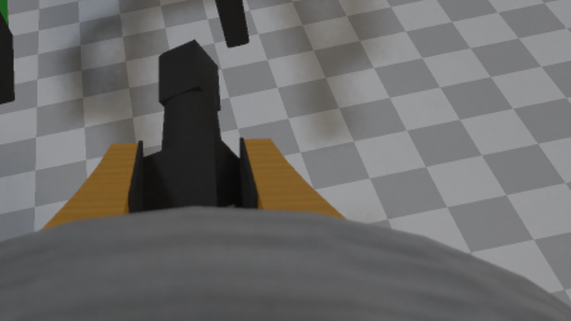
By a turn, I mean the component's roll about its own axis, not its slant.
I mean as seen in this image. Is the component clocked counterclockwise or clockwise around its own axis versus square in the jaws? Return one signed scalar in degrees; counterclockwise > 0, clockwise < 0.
29
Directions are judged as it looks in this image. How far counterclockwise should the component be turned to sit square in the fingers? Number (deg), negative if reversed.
-29
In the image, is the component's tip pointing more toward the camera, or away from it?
Away
